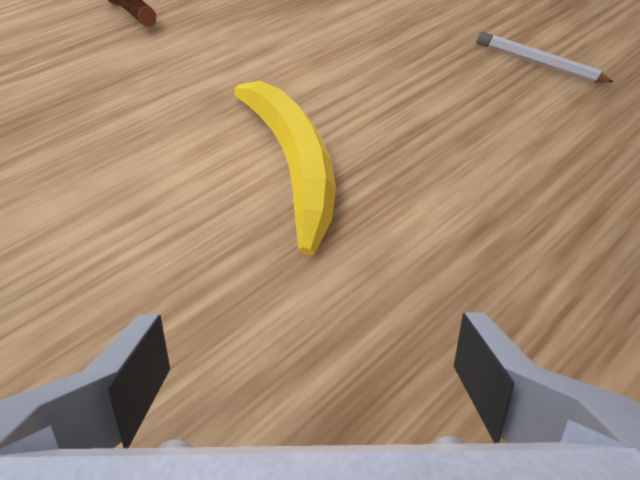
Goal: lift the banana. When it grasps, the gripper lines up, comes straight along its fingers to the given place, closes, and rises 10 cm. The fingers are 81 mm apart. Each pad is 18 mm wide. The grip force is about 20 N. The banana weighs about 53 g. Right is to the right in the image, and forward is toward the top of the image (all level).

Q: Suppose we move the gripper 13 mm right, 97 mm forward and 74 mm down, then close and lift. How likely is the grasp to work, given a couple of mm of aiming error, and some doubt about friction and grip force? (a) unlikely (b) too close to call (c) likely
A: b
